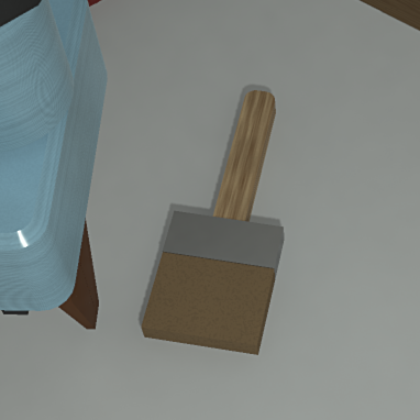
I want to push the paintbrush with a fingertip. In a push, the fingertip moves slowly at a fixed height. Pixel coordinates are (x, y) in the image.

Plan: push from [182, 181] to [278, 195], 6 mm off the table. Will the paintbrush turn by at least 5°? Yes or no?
Yes
